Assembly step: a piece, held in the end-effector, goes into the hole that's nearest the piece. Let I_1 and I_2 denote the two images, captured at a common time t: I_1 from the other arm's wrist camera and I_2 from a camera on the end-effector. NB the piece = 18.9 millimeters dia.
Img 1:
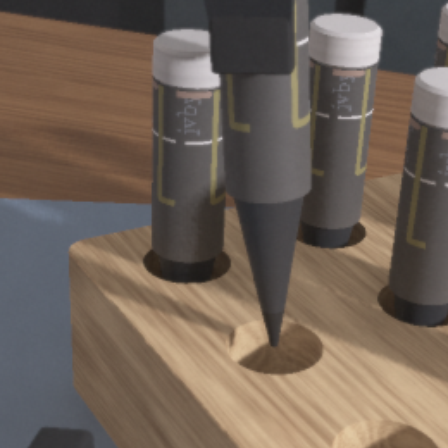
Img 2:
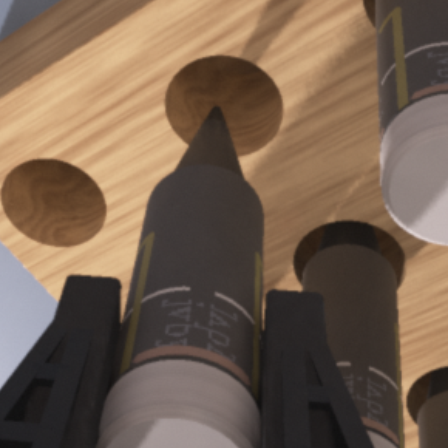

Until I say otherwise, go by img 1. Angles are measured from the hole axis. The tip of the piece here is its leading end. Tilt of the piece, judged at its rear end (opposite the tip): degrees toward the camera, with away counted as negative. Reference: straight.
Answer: -4°
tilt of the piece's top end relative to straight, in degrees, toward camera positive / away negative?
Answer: -4°
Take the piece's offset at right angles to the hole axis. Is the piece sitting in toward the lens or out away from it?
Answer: in
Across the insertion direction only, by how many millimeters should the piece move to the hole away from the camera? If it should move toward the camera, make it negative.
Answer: +1 mm
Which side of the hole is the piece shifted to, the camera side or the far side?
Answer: The camera side, 1 mm.
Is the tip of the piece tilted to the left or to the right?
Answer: The tip is tilted to the right.
